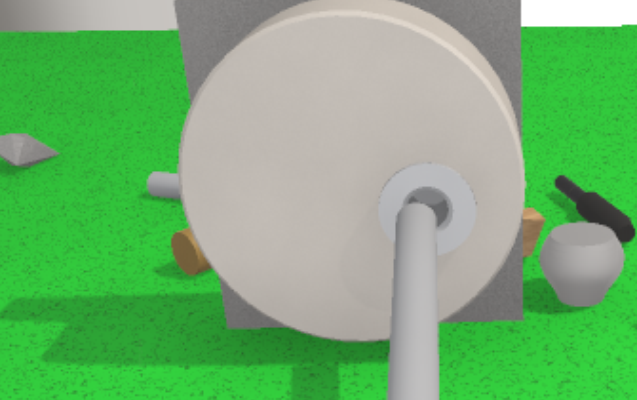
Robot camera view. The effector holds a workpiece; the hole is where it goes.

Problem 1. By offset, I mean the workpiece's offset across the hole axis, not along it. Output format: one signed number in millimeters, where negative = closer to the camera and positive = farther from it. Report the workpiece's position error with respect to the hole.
2
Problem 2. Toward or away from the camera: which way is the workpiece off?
Away from the camera
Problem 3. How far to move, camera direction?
2 mm toward the camera.
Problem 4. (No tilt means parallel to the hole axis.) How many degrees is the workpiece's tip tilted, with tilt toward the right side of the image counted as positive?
-3°
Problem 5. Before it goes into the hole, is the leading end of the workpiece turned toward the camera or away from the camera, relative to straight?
toward
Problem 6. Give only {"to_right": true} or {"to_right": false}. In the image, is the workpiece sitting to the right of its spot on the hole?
{"to_right": false}
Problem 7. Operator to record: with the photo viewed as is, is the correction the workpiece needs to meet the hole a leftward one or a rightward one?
Rightward
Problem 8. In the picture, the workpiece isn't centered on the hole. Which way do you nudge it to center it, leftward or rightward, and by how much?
Rightward, 3 mm
